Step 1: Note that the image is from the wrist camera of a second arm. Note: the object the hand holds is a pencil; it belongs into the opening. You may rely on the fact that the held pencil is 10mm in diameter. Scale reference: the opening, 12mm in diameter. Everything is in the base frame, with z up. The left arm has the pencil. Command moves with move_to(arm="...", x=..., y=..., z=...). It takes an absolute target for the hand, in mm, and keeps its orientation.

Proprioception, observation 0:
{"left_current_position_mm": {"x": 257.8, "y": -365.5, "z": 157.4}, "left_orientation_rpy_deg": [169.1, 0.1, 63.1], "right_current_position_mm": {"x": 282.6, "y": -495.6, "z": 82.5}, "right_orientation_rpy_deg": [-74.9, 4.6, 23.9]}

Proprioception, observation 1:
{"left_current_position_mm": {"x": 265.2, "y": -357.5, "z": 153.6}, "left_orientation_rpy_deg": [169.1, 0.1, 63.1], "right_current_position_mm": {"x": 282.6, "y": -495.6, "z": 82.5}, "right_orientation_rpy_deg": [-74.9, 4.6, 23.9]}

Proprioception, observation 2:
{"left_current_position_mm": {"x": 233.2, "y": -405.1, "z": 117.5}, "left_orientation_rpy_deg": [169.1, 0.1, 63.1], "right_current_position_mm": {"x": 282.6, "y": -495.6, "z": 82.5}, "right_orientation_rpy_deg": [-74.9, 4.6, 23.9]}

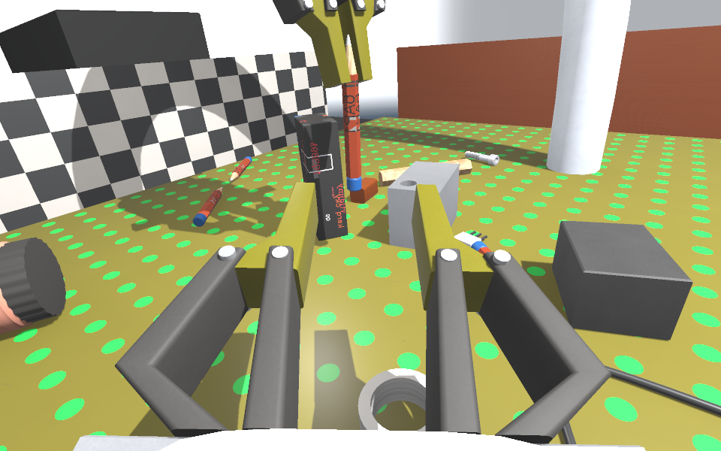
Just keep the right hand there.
move_to(arm="right", x=282.6, y=-495.6, z=82.5)
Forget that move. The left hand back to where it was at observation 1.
move_to(arm="left", x=265.2, y=-357.5, z=153.6)
